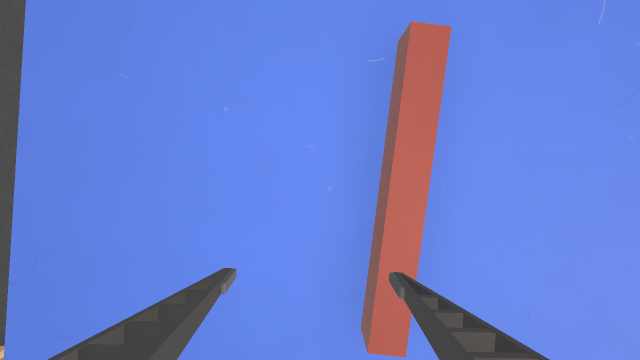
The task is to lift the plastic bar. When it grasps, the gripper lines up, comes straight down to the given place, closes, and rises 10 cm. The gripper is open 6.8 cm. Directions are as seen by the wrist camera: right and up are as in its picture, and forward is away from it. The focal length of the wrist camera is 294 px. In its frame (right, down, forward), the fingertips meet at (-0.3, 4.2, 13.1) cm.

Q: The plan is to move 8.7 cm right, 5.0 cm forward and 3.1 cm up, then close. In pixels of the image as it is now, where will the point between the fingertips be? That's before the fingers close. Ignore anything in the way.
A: (455, 199)

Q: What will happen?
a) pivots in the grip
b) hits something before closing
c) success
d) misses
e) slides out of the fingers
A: b

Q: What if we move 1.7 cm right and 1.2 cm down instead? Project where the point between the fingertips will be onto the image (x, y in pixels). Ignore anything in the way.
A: (350, 302)

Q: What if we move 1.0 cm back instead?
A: (312, 282)

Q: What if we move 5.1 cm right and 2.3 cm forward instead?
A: (411, 260)

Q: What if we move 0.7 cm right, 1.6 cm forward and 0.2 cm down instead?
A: (328, 267)
